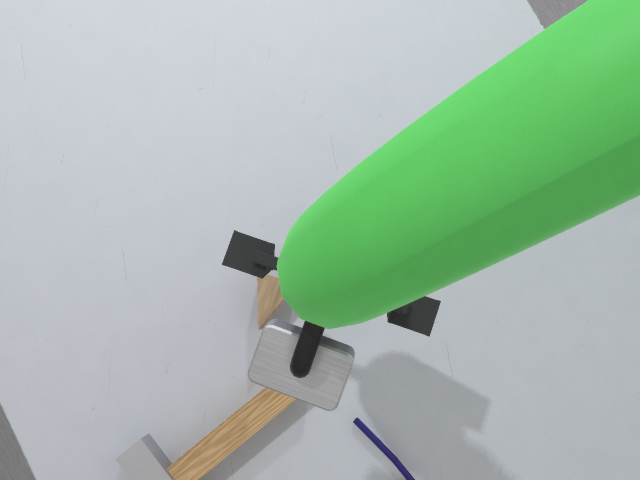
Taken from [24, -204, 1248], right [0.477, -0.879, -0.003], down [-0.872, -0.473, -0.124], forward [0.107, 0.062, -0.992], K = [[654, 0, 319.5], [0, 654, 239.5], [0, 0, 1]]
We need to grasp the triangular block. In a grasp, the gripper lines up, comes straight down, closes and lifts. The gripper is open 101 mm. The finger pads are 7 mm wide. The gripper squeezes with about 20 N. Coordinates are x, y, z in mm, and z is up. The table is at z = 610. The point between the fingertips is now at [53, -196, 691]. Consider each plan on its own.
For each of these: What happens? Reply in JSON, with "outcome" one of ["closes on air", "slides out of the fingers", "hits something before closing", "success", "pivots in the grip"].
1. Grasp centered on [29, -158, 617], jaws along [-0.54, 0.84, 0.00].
{"outcome": "success"}
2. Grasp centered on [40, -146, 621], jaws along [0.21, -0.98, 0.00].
{"outcome": "success"}
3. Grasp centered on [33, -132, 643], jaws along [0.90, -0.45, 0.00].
{"outcome": "closes on air"}
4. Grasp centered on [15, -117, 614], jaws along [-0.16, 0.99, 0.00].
{"outcome": "success"}
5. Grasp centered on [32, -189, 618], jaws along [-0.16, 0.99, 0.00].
{"outcome": "hits something before closing"}
